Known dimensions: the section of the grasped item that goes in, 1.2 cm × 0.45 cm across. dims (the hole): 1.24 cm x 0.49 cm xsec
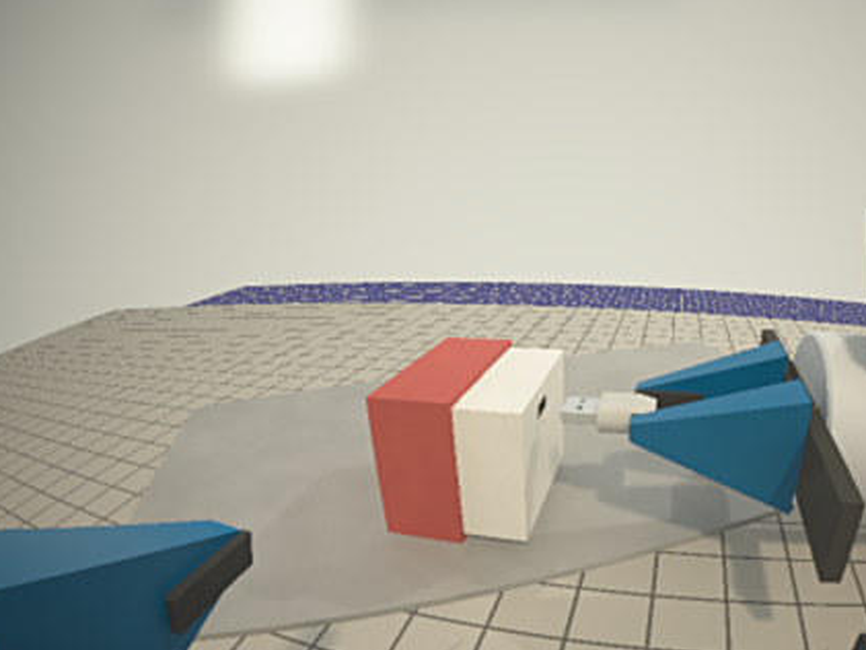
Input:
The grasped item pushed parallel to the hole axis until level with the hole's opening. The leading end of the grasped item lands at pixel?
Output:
(539,408)
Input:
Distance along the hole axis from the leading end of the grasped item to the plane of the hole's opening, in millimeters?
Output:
8.5 mm
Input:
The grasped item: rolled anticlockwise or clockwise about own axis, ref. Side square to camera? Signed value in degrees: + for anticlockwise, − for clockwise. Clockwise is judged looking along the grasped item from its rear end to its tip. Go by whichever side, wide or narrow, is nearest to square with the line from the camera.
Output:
25
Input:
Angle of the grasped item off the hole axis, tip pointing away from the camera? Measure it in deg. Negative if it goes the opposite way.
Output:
2
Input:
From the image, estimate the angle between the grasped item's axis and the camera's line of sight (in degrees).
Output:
78°
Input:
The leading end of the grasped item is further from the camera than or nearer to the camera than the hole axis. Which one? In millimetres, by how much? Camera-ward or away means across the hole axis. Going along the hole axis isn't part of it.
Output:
Unclear from this view: probably between 15.0 mm nearer and 1.0 mm nearer. I'd look again from closer, or from another side.
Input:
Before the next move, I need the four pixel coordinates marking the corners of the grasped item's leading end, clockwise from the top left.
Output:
(568,396), (568,408), (561,423), (560,411)
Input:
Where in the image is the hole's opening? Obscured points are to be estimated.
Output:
(541,406)
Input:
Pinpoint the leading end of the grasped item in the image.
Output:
(564,409)
